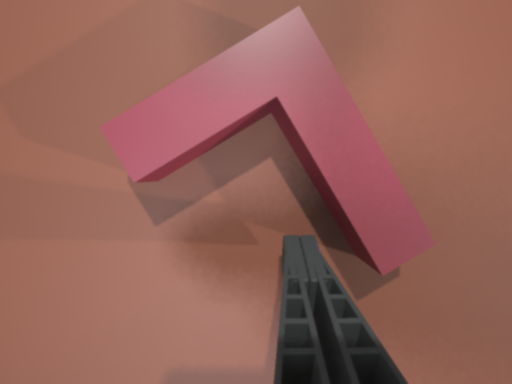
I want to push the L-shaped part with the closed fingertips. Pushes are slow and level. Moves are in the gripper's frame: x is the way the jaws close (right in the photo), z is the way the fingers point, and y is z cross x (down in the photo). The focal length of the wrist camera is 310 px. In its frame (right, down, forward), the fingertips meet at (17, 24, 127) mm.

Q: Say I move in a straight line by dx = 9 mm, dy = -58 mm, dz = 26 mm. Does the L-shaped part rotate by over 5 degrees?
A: Yes
